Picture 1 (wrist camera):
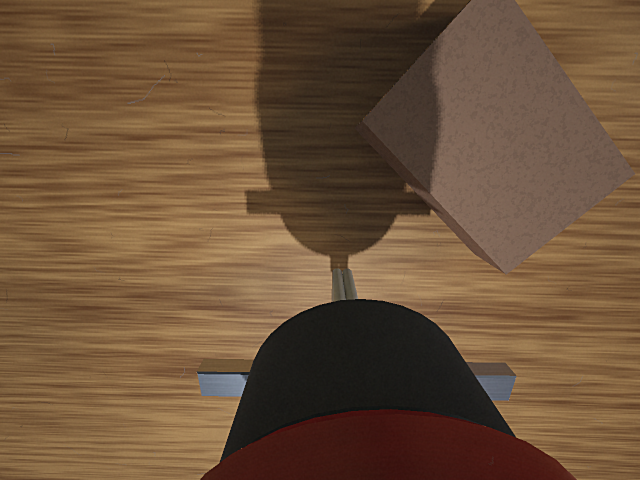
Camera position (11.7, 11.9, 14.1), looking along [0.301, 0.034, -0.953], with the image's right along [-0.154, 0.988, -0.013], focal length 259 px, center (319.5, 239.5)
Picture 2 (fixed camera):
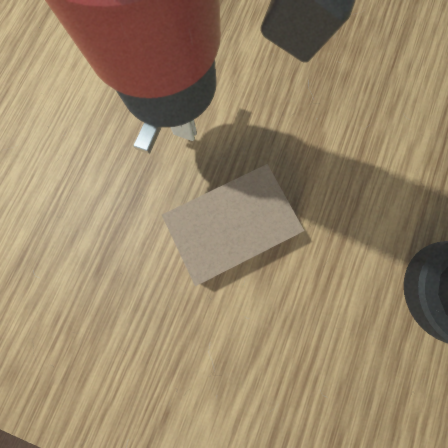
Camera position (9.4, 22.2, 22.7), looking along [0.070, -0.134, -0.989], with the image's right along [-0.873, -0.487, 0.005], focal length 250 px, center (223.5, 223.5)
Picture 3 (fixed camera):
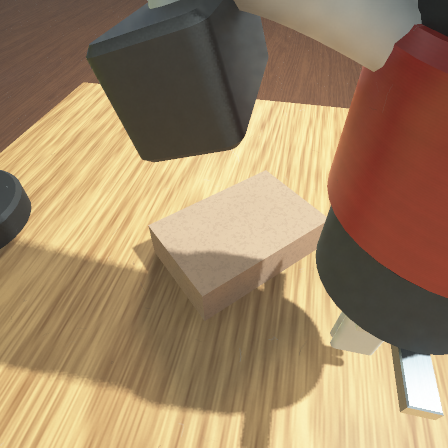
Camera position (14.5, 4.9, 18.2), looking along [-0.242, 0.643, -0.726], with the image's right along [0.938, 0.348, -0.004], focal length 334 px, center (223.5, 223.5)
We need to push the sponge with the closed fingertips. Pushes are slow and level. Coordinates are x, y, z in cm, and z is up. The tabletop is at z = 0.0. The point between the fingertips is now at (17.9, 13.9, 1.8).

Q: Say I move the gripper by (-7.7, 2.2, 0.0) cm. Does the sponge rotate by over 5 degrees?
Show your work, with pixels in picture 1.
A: The push goes from (341, 285) to (421, 137).
In picture 1, it goes mostly up.
The center of mass is at (482, 149). Projected to the push's height, it's at (487, 148).
The push's line passes left of the center of mass.
Pushing up, left of the center of mass, turns it clockwise.
Answer: Yes
